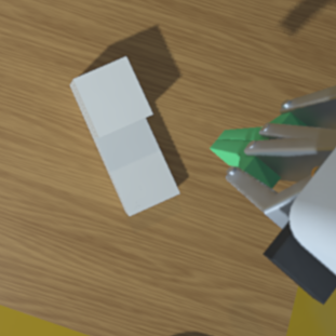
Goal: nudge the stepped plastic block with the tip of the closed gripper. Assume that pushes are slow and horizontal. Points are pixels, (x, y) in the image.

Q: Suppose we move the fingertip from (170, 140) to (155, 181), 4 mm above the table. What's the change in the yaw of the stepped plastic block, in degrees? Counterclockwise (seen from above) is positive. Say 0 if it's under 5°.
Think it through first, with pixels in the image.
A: In the image, it goes mostly down.
The center of mass is at (117, 121).
The push's line passes right of the center of mass.
Pushing down, right of the center of mass, turns it clockwise.
Answer: -16
